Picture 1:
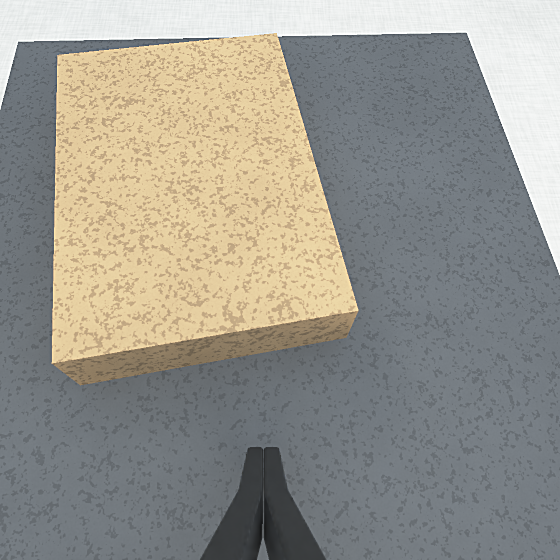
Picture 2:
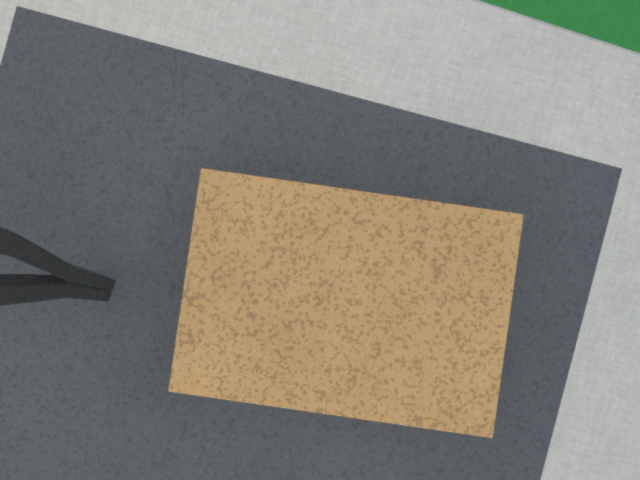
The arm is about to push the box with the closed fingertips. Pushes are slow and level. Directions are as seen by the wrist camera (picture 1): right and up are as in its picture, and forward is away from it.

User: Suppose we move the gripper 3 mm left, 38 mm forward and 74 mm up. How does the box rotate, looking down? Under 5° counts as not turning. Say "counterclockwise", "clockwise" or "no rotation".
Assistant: counterclockwise

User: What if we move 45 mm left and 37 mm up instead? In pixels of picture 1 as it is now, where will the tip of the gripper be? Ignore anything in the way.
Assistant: (138, 369)
